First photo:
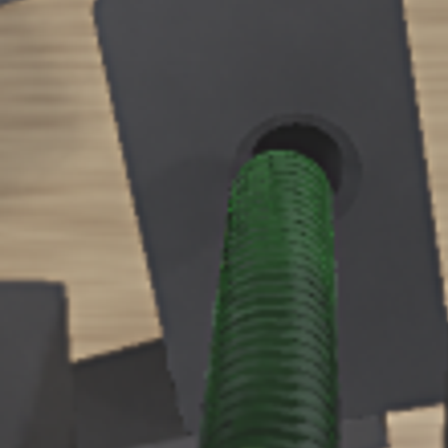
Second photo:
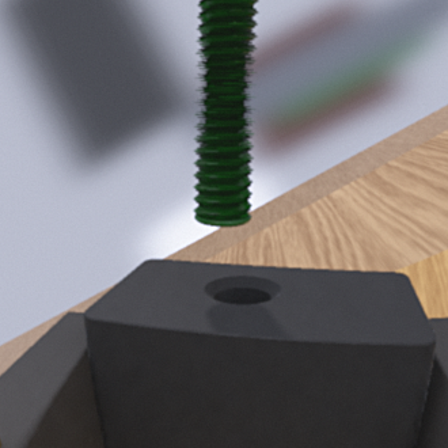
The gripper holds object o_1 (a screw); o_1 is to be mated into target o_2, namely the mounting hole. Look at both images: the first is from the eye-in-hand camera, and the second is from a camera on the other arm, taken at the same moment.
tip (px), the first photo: (280, 195)
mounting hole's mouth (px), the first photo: (296, 174)
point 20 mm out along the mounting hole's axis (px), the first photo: (302, 280)
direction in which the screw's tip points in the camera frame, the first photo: [0.04, -0.26, 0.97]
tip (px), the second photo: (222, 219)
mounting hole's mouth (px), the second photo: (242, 289)
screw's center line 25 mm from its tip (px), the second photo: (227, 30)
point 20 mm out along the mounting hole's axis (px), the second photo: (244, 146)
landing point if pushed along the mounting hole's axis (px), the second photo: (223, 290)
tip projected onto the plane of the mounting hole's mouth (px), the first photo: (279, 147)
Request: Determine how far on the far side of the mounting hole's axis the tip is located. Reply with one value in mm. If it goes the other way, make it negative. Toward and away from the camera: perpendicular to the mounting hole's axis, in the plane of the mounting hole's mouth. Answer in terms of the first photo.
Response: -2.5
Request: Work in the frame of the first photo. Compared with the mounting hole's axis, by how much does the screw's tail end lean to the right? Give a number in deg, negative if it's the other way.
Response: -2
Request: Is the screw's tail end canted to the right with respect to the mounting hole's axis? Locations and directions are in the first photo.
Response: no
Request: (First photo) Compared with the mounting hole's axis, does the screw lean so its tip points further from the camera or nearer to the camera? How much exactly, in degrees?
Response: nearer, 2 degrees
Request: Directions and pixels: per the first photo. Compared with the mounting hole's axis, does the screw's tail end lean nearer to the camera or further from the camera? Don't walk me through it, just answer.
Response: further
